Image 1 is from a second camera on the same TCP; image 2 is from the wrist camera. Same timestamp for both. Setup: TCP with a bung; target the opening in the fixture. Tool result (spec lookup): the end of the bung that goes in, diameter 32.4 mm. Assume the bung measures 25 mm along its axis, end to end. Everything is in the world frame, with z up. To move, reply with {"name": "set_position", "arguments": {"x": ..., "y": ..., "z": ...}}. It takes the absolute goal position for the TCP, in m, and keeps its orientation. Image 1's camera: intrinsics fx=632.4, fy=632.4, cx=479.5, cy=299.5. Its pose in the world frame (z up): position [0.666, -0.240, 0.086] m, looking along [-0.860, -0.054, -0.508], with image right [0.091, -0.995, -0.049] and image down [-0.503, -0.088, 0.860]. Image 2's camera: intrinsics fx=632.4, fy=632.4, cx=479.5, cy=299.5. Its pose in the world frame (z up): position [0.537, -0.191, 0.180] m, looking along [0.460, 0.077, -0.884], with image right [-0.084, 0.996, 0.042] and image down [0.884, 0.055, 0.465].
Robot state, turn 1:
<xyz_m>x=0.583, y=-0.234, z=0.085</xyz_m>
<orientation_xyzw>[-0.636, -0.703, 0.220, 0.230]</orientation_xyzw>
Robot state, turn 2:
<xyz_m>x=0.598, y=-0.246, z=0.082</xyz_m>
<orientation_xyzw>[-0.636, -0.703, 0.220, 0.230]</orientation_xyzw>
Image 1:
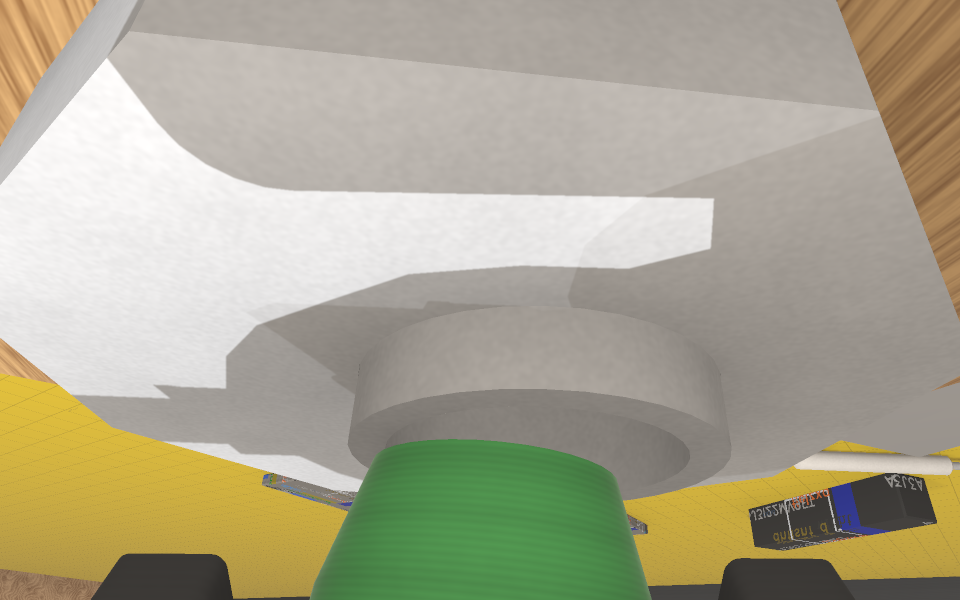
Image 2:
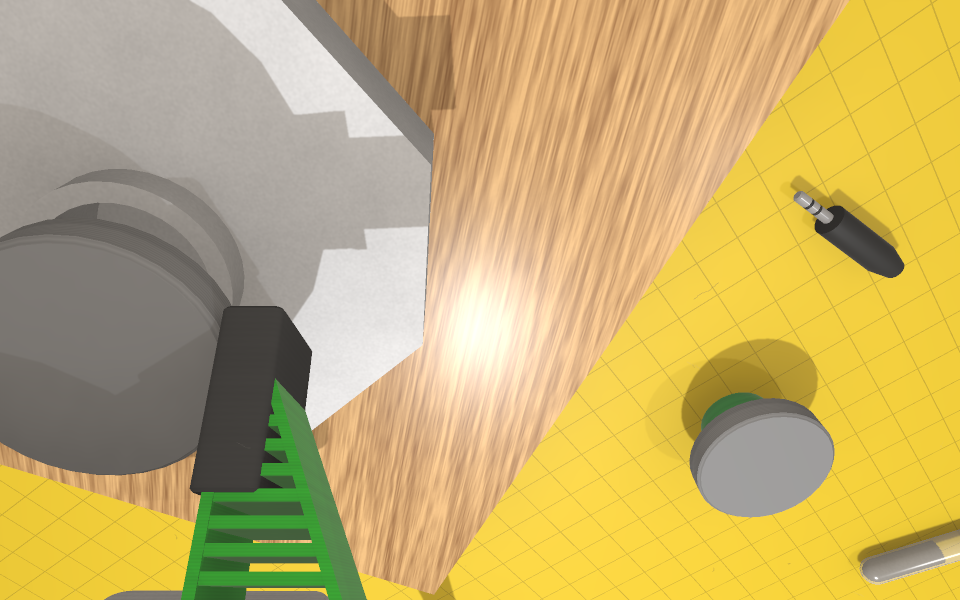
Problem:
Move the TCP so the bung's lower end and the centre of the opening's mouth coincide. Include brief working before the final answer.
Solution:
Now at x=0.598, y=-0.246, z=0.082
Move by x=-0.002, y=-0.005, z=-0.003
x: 0.598 - 0.002 = 0.596
y: -0.246 - 0.005 = -0.251
z: 0.082 - 0.003 = 0.079
Answer: {"name": "set_position", "arguments": {"x": 0.596, "y": -0.251, "z": 0.079}}
